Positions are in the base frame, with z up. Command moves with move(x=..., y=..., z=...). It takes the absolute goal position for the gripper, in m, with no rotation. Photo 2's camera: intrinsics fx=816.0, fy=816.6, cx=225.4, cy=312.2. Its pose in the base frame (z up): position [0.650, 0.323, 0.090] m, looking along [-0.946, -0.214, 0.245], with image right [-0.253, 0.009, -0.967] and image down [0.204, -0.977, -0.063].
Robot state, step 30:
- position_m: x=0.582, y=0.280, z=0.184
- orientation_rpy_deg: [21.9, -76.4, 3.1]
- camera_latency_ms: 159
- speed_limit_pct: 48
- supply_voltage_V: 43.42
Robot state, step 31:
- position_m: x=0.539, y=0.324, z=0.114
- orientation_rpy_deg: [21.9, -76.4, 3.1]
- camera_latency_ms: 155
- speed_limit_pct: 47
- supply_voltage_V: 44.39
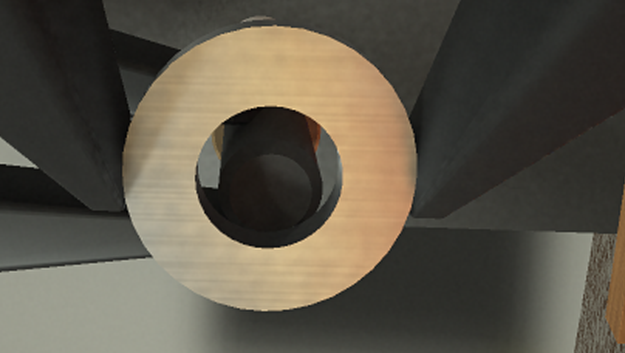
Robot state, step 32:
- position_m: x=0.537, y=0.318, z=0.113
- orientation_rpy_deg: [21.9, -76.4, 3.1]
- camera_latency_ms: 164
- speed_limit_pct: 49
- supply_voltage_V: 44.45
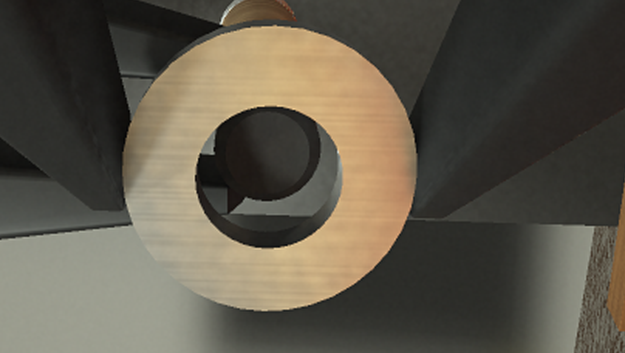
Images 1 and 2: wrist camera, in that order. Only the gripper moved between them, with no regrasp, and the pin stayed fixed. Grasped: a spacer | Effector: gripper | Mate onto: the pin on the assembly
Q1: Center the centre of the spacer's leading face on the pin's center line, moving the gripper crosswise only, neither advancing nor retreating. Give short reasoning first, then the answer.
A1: Now at x=0.537, y=0.318, z=0.113
Move by x=0.000, y=0.002, z=0.000
x: 0.537 + 0.000 = 0.537
y: 0.318 + 0.002 = 0.320
z: 0.113 + 0.000 = 0.113
So: move(x=0.537, y=0.320, z=0.113)

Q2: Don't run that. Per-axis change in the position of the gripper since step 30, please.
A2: x=-0.045, y=0.038, z=-0.071
